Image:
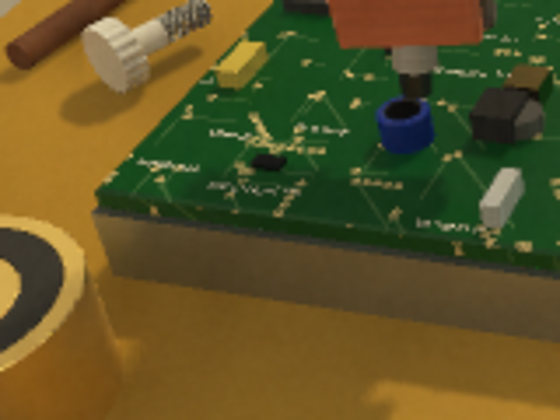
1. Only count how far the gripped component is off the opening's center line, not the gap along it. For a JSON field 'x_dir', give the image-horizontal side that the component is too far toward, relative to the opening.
right

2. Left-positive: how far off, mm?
-2.7 mm

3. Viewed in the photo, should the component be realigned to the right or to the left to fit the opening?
Left

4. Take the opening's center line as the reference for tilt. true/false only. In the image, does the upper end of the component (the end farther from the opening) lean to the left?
false

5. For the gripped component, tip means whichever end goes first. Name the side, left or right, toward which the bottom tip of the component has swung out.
left

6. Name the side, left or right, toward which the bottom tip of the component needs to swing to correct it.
right

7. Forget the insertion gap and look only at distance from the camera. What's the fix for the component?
Move it away from the camera.

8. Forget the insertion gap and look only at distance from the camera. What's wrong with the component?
Too close to the camera.
